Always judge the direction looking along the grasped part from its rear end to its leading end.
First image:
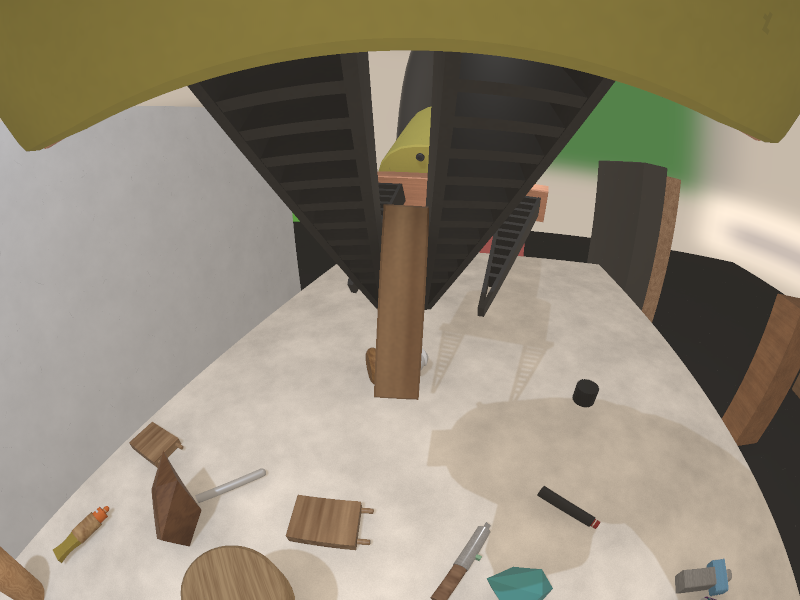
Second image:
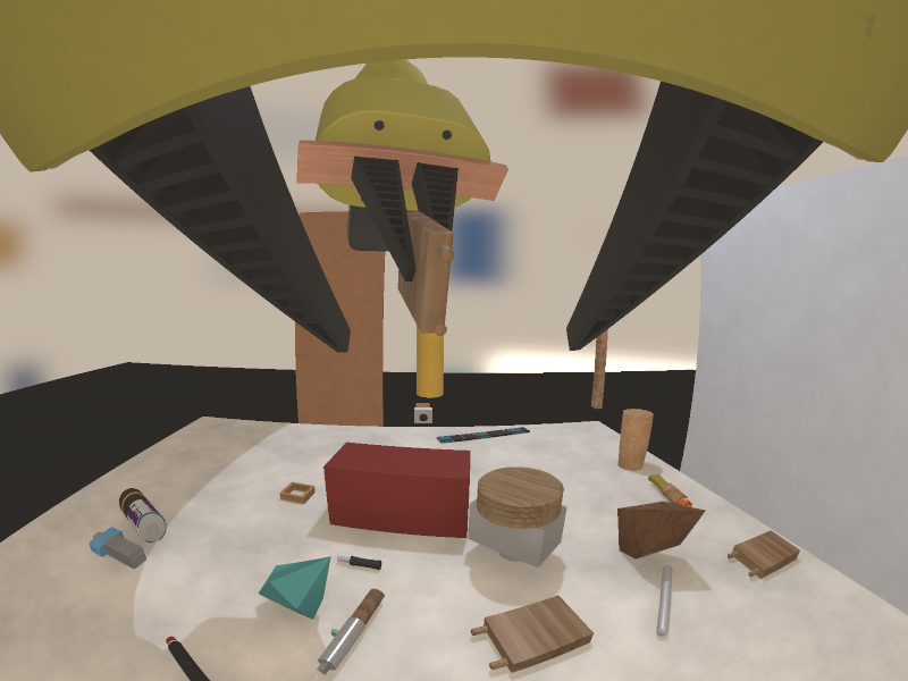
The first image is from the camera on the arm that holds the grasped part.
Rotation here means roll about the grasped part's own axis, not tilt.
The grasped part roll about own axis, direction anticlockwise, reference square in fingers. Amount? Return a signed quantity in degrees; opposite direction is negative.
-4
